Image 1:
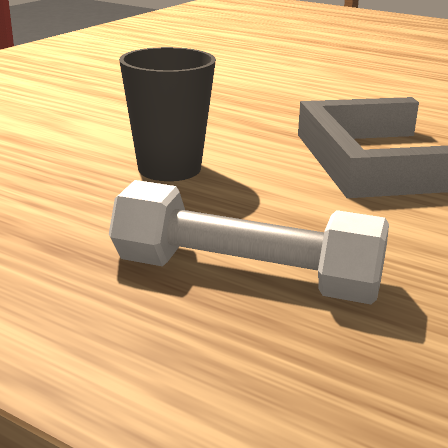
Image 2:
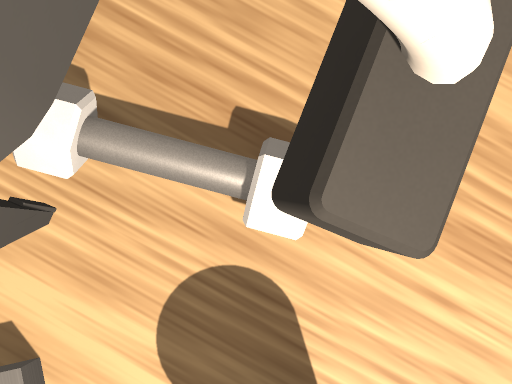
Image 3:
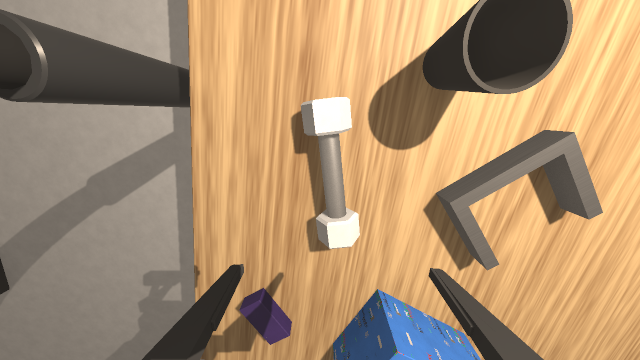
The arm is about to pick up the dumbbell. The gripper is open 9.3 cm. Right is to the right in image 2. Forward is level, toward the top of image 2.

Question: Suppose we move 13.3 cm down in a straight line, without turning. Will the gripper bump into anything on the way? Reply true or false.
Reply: false
